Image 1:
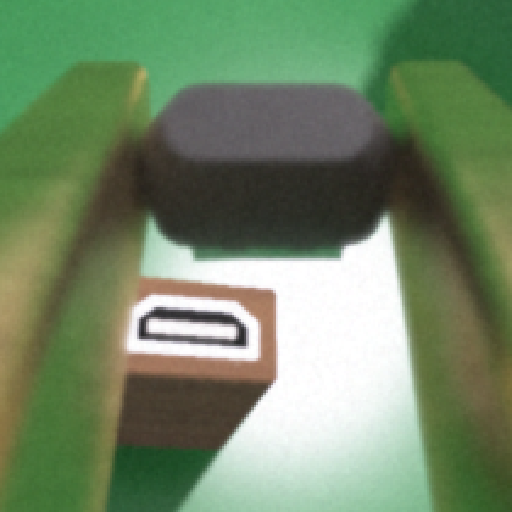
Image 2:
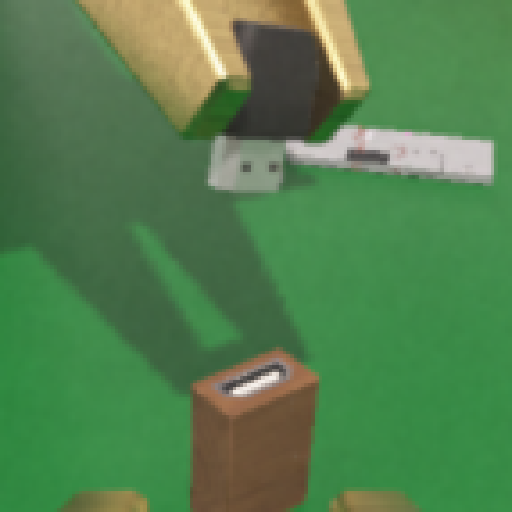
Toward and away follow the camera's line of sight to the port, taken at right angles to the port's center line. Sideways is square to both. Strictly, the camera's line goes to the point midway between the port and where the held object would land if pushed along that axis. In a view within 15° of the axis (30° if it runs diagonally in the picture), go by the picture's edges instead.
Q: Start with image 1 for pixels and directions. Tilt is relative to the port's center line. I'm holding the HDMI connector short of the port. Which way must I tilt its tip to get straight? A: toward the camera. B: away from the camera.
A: A

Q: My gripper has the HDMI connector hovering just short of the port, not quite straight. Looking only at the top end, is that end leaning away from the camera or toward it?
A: Toward the camera.

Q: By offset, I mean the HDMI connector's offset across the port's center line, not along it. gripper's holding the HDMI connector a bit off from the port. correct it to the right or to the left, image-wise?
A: to the left

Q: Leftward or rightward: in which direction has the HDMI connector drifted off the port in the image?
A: Rightward

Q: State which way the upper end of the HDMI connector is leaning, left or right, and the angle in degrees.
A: Left, 9.9 degrees

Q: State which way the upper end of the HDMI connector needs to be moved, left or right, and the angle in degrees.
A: Right, 9.9 degrees

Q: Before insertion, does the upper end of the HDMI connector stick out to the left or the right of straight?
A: left

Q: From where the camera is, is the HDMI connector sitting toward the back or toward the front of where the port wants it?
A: front
